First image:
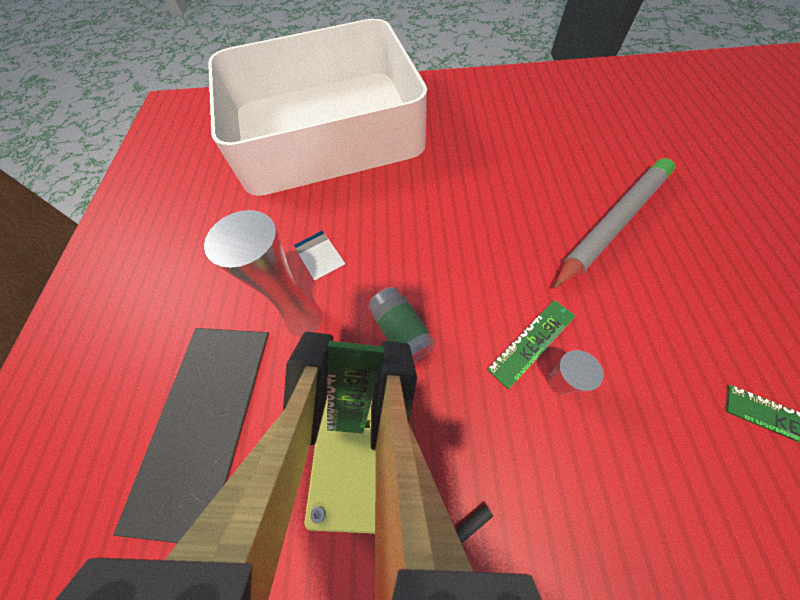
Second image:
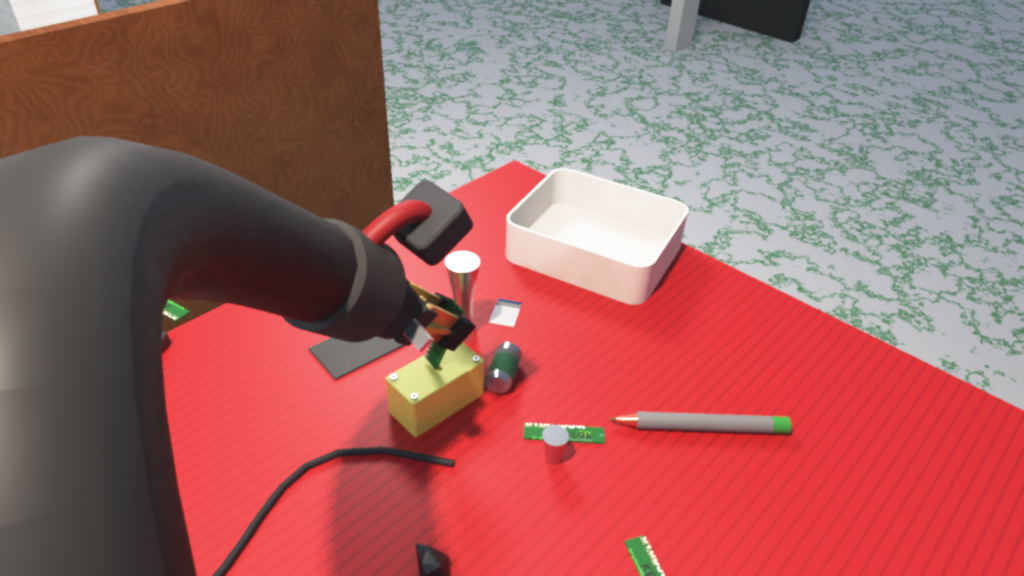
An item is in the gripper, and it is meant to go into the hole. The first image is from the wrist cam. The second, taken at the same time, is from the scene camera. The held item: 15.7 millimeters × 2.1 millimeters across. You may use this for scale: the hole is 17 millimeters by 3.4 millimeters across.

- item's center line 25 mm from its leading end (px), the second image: (440, 341)
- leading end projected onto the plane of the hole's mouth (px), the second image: (430, 364)
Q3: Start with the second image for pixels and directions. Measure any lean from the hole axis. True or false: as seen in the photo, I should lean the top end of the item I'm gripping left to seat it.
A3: True
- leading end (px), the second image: (430, 363)
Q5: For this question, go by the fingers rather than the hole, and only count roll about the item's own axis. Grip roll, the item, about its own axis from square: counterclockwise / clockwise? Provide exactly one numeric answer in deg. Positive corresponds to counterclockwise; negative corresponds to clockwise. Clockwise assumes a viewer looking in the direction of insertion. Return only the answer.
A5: 0
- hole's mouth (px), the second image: (435, 364)
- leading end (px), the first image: (345, 429)
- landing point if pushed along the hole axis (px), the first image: (346, 430)
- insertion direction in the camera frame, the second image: [-0.03, 0.78, 0.63]
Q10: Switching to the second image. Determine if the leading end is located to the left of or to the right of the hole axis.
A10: left
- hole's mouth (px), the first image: (351, 423)
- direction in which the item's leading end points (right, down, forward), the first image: [-0.17, 0.66, 0.73]
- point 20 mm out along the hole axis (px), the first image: (341, 417)
